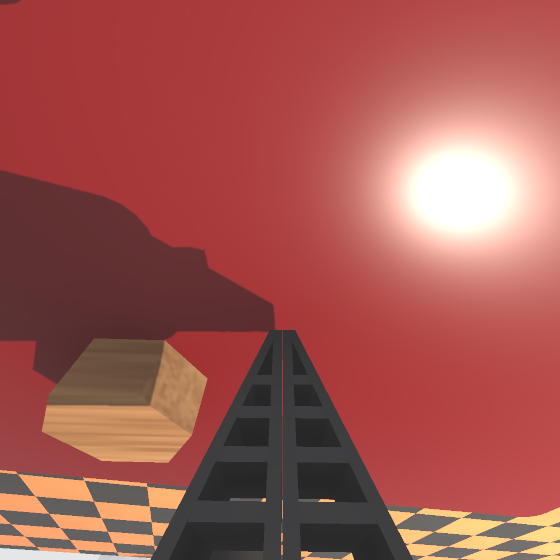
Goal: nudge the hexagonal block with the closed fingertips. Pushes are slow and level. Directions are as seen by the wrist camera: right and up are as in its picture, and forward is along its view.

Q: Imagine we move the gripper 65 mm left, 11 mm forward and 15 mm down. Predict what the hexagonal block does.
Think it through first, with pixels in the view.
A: The push goes from (282, 343) to (111, 374).
In the view, it goes mostly left.
The center of mass is at (132, 402). Projected to the push's height, it's at (134, 398).
The push's line passes above the center of mass.
Pushing left, above the center of mass, turns it counterclockwise.
Answer: It slides, and turns counterclockwise by about 35° (seen from above).
